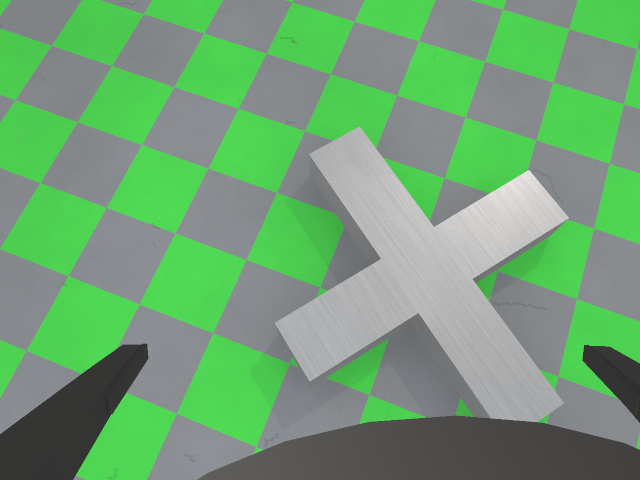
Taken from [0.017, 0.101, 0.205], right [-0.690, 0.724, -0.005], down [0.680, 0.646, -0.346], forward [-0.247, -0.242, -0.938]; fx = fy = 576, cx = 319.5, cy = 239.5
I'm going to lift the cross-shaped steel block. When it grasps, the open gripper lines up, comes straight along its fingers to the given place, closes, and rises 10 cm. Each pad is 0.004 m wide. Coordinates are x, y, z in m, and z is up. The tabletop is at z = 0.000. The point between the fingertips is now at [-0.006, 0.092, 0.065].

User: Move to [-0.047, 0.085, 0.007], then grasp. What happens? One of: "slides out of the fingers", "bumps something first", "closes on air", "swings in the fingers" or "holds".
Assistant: slides out of the fingers

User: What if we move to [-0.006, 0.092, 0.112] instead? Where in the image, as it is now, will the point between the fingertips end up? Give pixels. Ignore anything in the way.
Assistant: [384, 303]

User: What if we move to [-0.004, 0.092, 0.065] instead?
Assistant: [359, 357]

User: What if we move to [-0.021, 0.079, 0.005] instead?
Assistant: [352, 322]

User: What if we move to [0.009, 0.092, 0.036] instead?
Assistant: [320, 409]

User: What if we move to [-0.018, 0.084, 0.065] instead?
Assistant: [373, 294]

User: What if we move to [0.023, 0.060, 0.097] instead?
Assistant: [149, 318]
